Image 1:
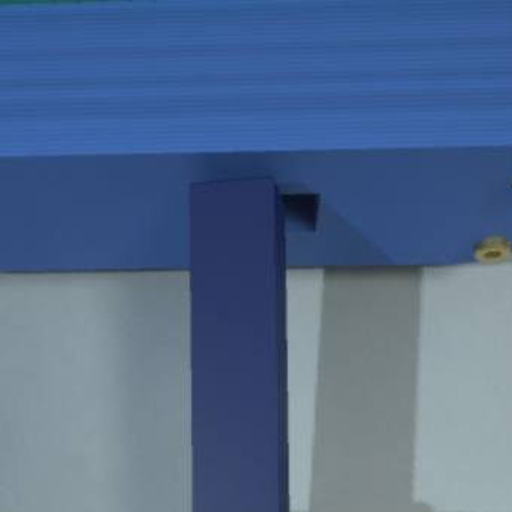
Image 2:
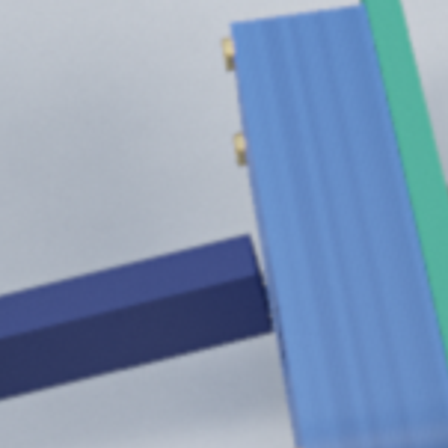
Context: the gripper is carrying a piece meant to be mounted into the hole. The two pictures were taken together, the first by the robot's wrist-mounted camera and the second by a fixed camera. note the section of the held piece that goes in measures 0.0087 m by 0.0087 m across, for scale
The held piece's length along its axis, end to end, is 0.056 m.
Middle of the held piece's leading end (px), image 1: (239, 195)
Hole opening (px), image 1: (278, 214)
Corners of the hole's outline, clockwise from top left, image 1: (238, 195), (320, 193), (315, 231), (241, 233)
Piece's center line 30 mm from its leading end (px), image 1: (242, 477)
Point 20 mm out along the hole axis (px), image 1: (280, 382)
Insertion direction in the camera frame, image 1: [0.00, -0.98, 0.17]
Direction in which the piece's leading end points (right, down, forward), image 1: [-0.01, -1.00, 0.04]
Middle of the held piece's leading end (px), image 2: (262, 282)
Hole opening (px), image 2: (282, 347)
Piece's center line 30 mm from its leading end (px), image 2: (17, 343)
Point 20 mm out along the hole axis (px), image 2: (114, 370)
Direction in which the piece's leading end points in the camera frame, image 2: [0.97, -0.25, -0.07]
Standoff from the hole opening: 1 mm
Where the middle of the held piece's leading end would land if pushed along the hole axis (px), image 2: (273, 280)
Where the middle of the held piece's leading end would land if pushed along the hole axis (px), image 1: (239, 184)

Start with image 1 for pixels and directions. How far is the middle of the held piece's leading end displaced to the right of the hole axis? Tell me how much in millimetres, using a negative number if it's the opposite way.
-4

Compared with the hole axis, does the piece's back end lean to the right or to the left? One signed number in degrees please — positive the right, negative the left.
0

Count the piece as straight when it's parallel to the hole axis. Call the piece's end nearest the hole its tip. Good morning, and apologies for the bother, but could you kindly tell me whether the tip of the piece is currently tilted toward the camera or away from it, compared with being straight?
Toward

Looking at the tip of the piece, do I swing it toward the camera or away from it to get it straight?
Away

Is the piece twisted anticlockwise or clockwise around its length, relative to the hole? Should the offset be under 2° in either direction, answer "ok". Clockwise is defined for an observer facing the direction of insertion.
Anticlockwise

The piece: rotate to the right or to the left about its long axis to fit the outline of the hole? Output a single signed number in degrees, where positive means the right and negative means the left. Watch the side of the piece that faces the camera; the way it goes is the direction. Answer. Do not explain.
9

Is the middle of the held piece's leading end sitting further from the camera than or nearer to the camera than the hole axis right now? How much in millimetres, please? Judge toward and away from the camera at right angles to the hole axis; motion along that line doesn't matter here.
Nearer, 7 mm

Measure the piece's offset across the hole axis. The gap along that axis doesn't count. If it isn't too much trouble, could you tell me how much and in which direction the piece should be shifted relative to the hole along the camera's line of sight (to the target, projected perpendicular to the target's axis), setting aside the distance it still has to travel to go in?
7 mm away from the camera

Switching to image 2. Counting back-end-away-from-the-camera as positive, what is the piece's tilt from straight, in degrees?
5 degrees

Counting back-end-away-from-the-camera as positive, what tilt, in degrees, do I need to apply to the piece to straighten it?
-5 degrees
